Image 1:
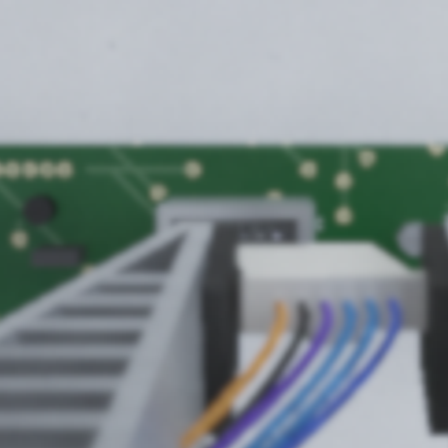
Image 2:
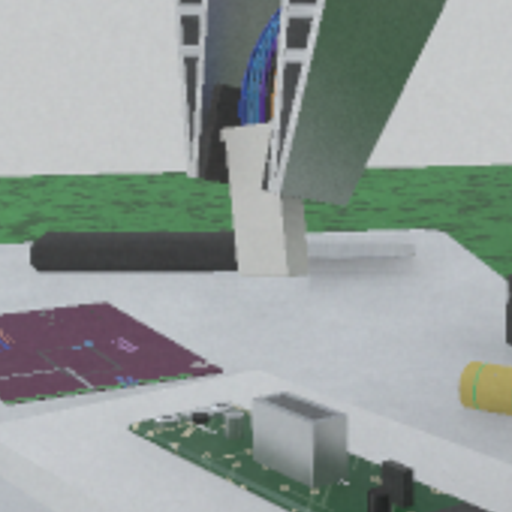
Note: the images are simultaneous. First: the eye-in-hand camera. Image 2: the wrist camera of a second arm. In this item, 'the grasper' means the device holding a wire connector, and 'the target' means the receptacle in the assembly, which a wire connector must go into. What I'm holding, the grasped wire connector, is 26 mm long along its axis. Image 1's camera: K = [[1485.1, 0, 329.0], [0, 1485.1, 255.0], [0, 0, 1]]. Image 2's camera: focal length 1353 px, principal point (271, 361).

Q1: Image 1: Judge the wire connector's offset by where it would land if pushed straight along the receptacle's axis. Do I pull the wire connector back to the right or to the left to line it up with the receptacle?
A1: left
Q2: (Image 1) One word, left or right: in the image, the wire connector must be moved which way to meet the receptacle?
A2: left
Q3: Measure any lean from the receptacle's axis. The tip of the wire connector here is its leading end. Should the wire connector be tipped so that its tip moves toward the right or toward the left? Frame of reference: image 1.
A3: Its tip should move toward the right.
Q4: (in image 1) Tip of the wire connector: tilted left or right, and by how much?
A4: Left by 8°
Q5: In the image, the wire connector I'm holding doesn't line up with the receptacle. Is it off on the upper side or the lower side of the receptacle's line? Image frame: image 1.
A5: lower
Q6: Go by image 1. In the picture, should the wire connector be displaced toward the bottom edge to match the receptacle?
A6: No
